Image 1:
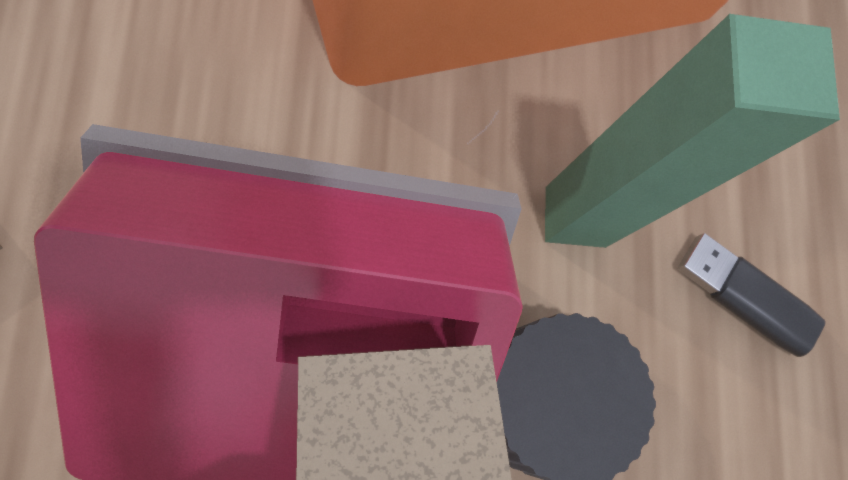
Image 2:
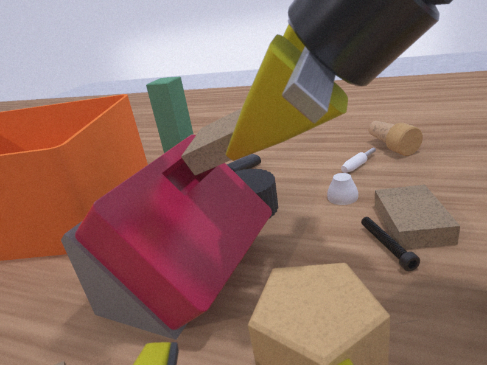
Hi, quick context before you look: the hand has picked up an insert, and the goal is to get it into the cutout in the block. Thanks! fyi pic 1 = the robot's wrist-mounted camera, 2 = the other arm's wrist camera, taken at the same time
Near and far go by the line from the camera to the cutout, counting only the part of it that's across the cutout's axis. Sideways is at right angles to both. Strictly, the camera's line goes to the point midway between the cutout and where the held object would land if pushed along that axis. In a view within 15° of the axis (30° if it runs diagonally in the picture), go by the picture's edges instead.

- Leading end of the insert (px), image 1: (395, 366)
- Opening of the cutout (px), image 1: (375, 342)
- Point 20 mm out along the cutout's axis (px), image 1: (370, 429)
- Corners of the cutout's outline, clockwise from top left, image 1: (282, 294), (479, 322), (459, 385), (275, 361)
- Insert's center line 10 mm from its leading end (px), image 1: (399, 425)
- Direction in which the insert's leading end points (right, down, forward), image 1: [-0.08, -0.82, 0.57]
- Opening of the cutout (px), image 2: (191, 169)
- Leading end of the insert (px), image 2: (198, 150)
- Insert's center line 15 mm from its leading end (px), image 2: (221, 139)
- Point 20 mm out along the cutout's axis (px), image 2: (211, 146)
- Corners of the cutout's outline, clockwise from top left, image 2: (161, 173), (197, 145), (217, 165), (184, 195)
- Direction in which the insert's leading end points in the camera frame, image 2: [-0.83, 0.32, 0.46]
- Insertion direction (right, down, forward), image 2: [-0.57, 0.53, 0.62]
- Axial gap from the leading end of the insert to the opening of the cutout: 0.96 cm
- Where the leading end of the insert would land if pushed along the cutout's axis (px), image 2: (189, 161)
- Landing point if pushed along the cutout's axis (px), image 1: (396, 328)
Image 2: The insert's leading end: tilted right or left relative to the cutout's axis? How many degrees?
21° left
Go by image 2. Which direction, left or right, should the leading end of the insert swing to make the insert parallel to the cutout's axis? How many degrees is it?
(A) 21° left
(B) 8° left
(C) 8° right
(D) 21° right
D
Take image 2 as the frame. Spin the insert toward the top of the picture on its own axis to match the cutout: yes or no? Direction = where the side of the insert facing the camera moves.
Yes
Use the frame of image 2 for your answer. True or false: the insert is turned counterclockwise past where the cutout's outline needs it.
True
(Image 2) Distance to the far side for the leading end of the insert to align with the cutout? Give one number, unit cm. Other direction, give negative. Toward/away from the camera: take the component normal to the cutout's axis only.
-0.35
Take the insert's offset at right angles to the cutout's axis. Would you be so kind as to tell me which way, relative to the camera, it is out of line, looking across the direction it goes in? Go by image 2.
Away from the camera
